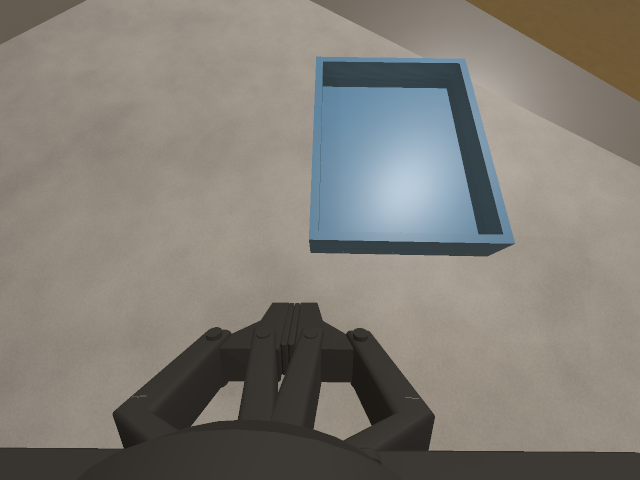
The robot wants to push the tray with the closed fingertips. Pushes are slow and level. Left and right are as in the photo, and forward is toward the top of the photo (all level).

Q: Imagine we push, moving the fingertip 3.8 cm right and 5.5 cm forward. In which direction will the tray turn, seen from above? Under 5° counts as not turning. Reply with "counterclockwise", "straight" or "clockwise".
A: straight

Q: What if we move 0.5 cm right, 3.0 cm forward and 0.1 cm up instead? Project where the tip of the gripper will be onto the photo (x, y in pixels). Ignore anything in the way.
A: [309, 244]
